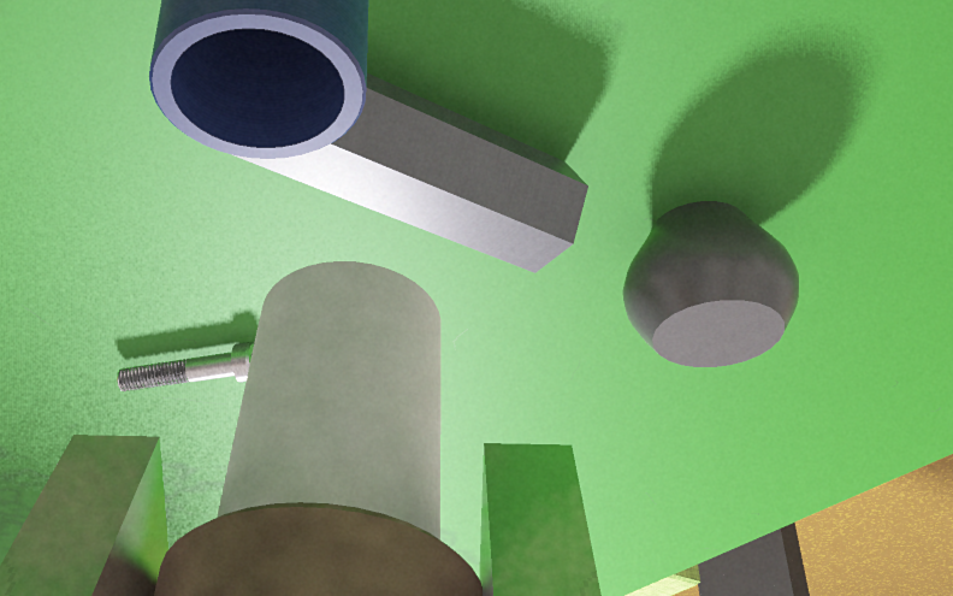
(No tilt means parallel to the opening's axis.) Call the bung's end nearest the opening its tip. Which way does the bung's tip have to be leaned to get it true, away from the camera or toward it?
Toward
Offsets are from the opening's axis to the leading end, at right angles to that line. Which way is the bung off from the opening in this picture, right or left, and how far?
Right, 11 mm
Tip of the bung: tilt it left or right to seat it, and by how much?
Left by 3.8°
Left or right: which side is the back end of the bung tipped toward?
Left
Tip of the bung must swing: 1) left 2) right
1
